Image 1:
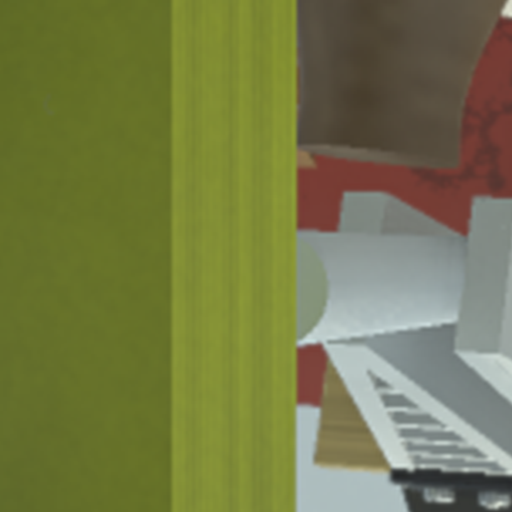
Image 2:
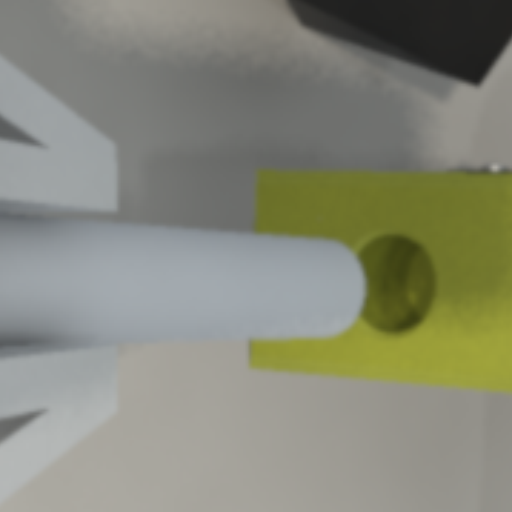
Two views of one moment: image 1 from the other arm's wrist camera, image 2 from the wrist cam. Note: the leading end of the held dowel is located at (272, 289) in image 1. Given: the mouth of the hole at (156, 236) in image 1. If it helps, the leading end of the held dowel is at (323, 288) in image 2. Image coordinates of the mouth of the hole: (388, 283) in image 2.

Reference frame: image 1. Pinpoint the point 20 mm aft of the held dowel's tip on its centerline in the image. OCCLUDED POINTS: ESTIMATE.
(372, 283)
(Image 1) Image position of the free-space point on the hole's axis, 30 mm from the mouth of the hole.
(350, 241)
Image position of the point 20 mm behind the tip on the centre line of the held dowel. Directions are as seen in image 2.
(160, 284)
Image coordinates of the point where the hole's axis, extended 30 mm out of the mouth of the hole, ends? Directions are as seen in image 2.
(177, 286)
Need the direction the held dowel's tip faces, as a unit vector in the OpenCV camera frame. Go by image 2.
[0.42, 0.03, 0.91]
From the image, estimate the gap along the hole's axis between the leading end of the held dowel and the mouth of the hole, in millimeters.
15.7
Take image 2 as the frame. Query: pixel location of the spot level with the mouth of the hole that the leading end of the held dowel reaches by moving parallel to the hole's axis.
(418, 286)
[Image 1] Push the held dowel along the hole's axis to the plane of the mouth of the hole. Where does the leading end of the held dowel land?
(157, 294)
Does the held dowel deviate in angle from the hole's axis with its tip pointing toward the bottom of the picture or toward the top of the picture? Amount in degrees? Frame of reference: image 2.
1 degree down
